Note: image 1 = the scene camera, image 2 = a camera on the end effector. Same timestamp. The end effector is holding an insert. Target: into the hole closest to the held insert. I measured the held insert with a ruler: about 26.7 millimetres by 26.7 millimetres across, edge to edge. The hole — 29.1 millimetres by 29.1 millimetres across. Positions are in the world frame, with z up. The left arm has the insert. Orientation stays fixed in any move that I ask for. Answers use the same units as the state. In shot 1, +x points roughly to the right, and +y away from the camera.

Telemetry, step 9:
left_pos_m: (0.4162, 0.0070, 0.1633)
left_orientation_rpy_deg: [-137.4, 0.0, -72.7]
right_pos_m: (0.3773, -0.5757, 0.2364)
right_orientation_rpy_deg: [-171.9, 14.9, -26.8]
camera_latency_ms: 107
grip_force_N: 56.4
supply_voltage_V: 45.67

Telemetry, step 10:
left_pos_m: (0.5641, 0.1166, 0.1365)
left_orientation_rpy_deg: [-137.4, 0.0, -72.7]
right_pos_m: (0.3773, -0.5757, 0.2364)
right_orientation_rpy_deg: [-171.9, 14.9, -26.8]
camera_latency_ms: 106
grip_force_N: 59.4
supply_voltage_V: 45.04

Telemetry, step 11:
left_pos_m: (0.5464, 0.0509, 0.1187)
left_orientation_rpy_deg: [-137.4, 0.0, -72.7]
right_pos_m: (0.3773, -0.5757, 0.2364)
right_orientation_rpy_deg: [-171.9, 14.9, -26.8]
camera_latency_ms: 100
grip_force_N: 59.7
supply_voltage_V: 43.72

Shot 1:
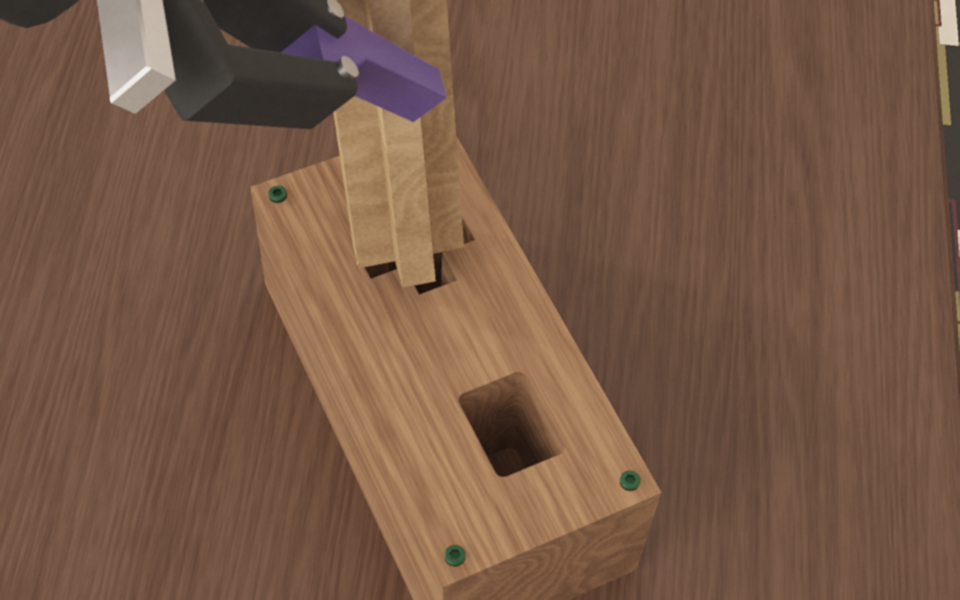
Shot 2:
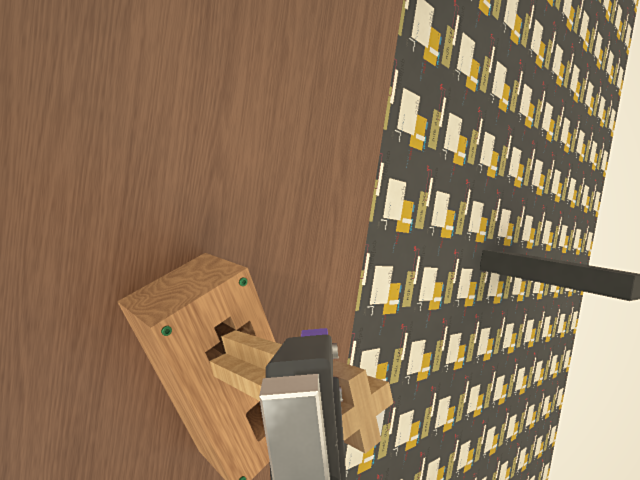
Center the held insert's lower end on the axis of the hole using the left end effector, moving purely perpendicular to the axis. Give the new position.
(0.5475, 0.0561, 0.1187)
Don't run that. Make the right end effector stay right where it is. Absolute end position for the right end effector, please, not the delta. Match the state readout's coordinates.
(0.3773, -0.5757, 0.2364)
